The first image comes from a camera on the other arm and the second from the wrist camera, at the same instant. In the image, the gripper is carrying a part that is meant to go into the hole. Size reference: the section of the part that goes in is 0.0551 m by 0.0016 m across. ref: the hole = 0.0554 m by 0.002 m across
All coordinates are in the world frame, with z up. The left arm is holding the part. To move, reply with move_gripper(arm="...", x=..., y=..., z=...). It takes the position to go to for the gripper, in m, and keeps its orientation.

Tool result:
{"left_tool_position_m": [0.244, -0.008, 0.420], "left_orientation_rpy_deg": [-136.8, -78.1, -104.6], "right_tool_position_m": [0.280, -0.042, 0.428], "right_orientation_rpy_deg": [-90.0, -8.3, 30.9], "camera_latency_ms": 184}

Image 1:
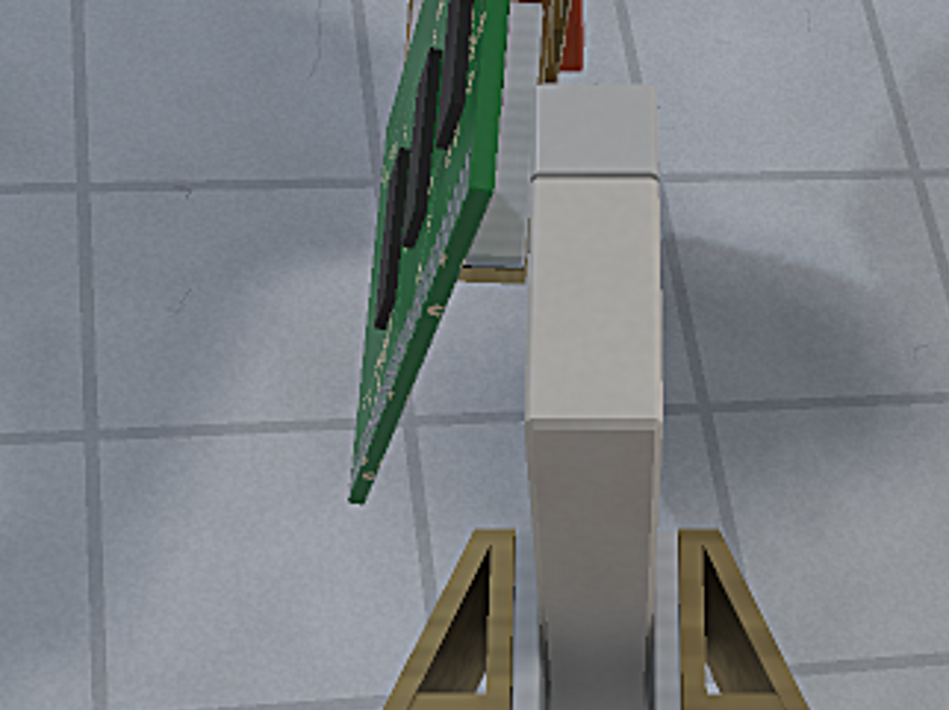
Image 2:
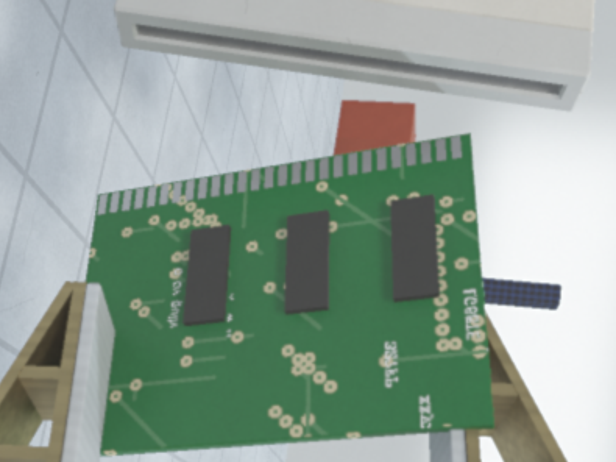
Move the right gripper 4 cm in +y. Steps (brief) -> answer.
Now at [0.280, -0.042, 0.428]
Move by [0.000, 0.040, 0.000]
x: 0.280 + 0.000 = 0.280
y: -0.042 + 0.040 = -0.002
z: 0.428 + 0.000 = 0.428
So: move_gripper(arm="right", x=0.280, y=-0.002, z=0.428)
